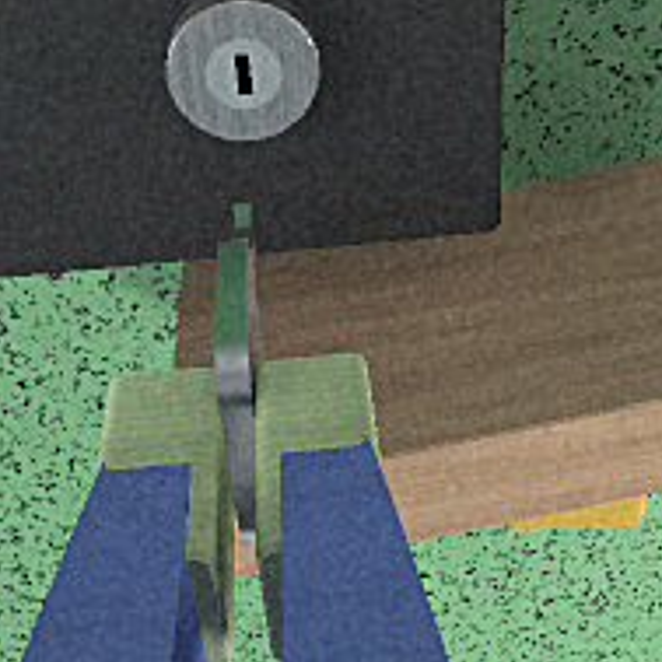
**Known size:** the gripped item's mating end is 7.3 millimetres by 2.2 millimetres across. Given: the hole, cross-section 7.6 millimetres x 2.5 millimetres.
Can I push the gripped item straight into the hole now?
Yes. It's lined up and straight, so slide it straight in.
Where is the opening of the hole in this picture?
(243, 74)
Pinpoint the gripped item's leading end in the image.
(243, 209)
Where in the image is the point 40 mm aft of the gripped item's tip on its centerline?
(245, 409)
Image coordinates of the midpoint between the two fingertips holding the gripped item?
(245, 418)
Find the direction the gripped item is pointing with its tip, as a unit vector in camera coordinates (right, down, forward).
[-0.08, -0.51, 0.86]
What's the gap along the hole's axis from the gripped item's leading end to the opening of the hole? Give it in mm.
44.9 mm
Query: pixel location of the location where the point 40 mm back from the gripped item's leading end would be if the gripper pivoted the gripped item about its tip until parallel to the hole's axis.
(242, 410)
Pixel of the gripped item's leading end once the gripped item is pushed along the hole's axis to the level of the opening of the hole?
(244, 74)
